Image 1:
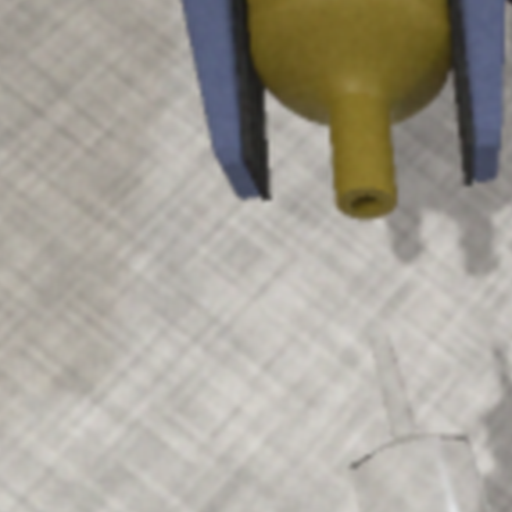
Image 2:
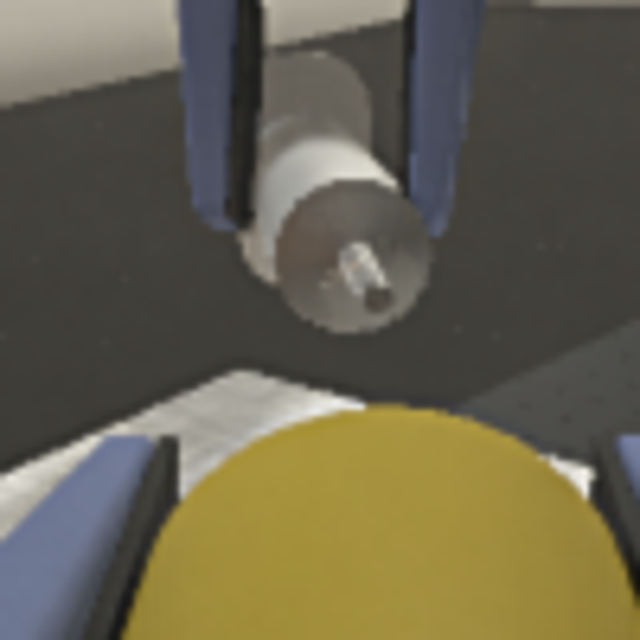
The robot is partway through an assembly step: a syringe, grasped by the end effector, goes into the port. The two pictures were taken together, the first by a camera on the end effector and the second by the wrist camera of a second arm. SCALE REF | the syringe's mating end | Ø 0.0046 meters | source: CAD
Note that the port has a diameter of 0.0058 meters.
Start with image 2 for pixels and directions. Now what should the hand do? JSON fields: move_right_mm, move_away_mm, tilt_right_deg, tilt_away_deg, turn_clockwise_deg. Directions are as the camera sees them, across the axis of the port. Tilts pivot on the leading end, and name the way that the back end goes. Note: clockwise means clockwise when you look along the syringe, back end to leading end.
{"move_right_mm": 0.8, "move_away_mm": 7.7, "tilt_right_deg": 9, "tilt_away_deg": -3, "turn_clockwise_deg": 0}
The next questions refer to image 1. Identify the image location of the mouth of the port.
(366, 204)
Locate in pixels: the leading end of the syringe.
(379, 338)
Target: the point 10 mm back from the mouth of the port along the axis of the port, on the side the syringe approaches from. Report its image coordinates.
(371, 254)
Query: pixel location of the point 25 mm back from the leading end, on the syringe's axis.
(416, 478)
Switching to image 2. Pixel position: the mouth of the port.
(384, 467)
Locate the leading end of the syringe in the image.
(377, 298)
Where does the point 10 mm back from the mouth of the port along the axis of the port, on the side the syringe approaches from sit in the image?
(384, 425)
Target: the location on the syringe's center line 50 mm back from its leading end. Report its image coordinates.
(326, 210)
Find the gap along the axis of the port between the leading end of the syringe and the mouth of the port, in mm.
29.4 mm
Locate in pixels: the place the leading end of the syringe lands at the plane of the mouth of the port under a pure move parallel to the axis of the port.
(376, 394)
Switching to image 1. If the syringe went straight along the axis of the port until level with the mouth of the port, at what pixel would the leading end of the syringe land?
(366, 180)
